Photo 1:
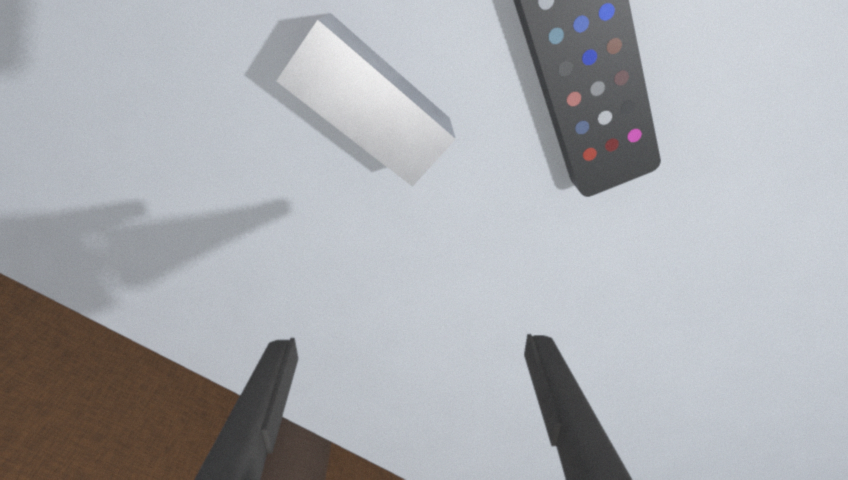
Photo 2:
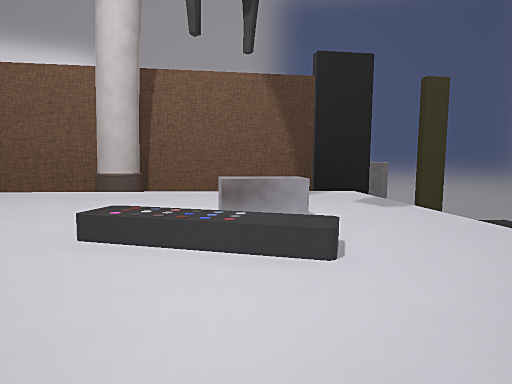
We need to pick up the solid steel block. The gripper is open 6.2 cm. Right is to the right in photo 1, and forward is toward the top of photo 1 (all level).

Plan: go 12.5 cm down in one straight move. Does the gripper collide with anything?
No
